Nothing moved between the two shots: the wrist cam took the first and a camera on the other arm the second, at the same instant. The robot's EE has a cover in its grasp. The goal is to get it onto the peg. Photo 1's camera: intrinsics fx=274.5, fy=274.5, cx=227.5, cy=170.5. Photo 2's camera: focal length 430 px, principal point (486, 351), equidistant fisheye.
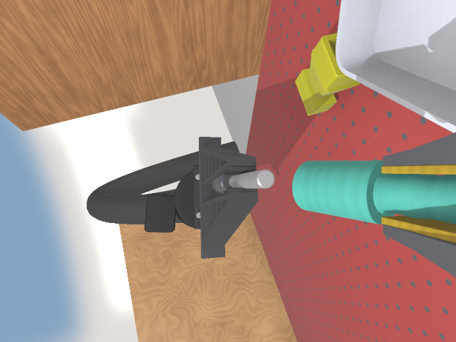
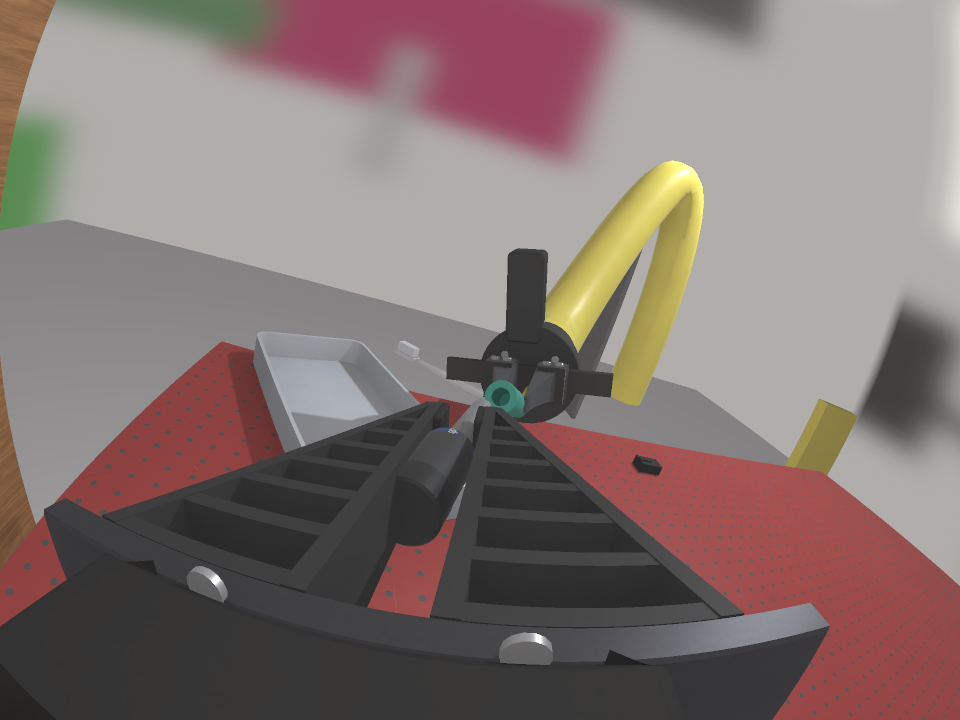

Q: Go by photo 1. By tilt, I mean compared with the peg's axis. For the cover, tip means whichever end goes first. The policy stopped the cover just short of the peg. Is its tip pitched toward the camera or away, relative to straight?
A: Its tip is pitched toward the camera.
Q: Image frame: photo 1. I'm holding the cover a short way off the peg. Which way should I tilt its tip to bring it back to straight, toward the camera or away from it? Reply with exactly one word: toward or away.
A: away
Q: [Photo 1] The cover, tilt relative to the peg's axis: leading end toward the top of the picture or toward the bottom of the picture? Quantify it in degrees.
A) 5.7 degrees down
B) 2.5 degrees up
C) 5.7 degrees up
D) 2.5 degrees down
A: C
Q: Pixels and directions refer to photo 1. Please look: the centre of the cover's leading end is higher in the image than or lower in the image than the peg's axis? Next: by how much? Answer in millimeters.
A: 3 mm lower
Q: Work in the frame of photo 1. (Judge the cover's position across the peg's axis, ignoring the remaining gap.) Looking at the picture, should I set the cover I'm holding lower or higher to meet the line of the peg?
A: higher
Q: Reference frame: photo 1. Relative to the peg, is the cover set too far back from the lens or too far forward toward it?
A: Too far back from the lens, 2 mm.
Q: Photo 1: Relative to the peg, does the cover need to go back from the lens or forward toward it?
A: Forward toward the lens, 2 mm.
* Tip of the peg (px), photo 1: (266, 178)
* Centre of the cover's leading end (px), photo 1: (309, 185)
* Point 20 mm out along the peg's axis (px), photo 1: (286, 177)
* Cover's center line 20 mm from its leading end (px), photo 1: (371, 191)
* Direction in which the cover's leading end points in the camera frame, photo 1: [-0.55, -0.03, 0.84]
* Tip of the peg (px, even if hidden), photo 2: (482, 408)
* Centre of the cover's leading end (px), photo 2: (500, 396)
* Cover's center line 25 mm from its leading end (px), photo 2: (509, 403)
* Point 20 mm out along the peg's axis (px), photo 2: (490, 397)
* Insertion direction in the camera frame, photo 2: [-0.17, 0.11, -0.98]
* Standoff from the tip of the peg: 32 mm
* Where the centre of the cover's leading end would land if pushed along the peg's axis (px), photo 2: (489, 414)
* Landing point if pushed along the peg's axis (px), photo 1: (271, 186)
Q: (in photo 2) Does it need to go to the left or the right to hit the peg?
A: left
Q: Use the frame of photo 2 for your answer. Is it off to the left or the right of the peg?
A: right
